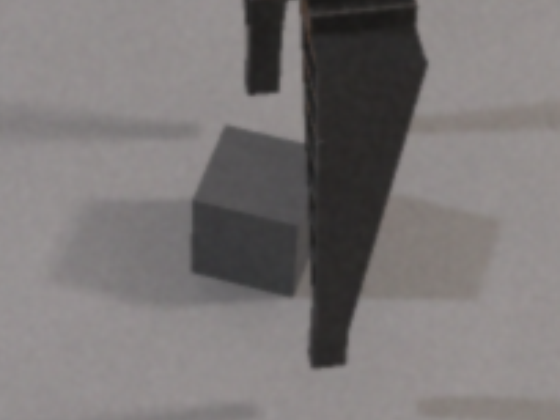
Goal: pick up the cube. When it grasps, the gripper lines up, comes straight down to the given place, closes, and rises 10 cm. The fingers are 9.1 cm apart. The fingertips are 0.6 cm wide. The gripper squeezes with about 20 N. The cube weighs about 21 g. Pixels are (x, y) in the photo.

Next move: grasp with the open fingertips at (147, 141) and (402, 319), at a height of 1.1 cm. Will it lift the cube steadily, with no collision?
Yes
